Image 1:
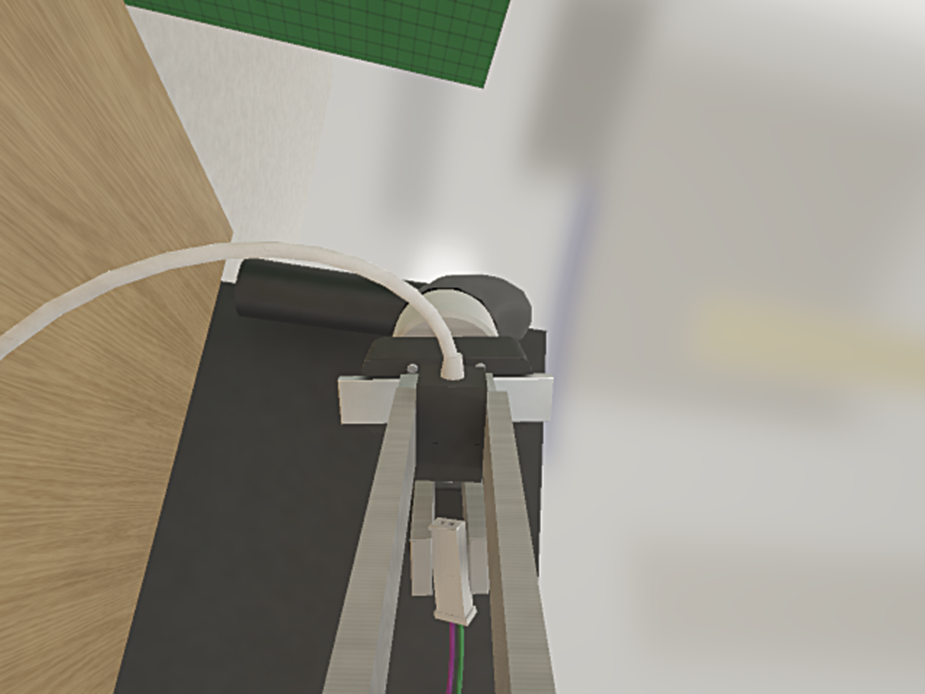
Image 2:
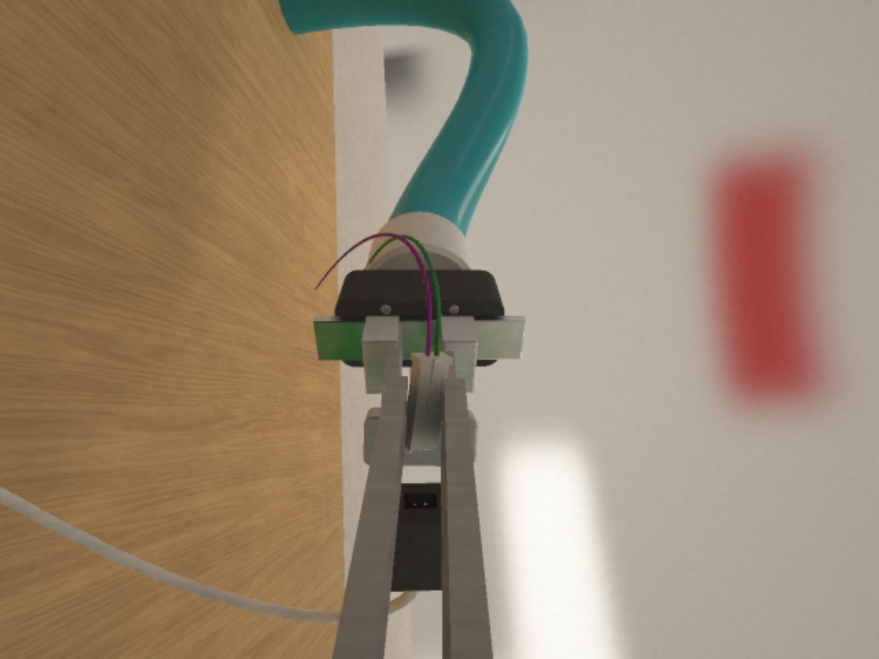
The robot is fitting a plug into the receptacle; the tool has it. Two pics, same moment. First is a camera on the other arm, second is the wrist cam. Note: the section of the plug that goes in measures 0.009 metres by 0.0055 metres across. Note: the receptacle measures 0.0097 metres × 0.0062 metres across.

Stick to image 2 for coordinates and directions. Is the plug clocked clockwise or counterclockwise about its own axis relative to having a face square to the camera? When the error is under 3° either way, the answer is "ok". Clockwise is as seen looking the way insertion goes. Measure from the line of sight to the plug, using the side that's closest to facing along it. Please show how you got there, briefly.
Across its tip, its midline runs from [405, 448] to [432, 444]
Square to the camera, that would run from [404, 444] to [434, 448]
So it's rolled about 30° counterclockwise
Answer: Counterclockwise

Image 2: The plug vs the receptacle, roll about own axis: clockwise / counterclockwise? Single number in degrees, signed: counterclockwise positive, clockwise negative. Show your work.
Across its tip, its midline runs from [405, 448] to [432, 444]
Matched to the receptacle, that would run from [404, 445] to [434, 448]
So it's rolled about 26° counterclockwise
Answer: 26

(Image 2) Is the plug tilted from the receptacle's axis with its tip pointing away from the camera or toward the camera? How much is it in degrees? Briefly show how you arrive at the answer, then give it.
If it were straight, the plug would be seen about 51° from end-on
It's seen about 63° from end-on
Its back end leans 63 - 51 = 12° away from the camera, so its tip points toward the camera
Answer: Toward, 12°

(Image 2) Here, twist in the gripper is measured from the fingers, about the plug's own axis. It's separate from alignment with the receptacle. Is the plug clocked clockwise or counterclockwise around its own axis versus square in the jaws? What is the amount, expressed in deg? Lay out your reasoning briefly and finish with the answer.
Across its tip, its midline runs from [405, 448] to [432, 444]
Square in the fingers, that would run from [404, 444] to [434, 448]
So it's rolled about 28° counterclockwise
Answer: Counterclockwise, 28°

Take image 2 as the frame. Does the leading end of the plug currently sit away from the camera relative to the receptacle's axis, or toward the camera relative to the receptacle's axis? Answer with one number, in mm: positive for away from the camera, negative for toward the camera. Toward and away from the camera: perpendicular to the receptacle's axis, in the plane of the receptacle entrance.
8.7

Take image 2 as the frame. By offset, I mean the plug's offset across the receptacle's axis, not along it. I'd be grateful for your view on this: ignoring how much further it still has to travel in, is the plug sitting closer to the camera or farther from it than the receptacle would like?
farther

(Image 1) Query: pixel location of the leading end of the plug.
[446, 523]

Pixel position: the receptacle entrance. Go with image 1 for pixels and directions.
[448, 467]

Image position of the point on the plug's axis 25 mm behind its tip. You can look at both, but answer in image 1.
[454, 604]

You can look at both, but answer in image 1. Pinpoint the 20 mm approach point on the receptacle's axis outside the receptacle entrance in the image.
[446, 524]

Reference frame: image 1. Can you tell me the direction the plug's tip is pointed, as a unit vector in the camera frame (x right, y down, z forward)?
[-0.09, -0.99, -0.12]

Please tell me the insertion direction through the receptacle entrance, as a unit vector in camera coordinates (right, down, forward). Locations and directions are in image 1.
[0.04, -0.95, -0.32]

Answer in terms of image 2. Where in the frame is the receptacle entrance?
[420, 500]

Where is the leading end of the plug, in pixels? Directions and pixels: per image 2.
[419, 446]

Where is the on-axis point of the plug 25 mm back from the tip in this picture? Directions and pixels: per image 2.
[430, 366]

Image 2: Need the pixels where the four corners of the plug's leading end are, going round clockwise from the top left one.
[402, 443], [428, 440], [437, 449], [409, 452]

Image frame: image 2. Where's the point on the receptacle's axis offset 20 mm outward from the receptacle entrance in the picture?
[419, 445]

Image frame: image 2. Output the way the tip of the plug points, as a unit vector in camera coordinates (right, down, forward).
[-0.13, 0.97, 0.22]

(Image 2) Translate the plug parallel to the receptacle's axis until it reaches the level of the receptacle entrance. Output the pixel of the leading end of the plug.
[419, 479]

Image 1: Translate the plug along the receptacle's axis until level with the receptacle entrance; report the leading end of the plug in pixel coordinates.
[447, 484]
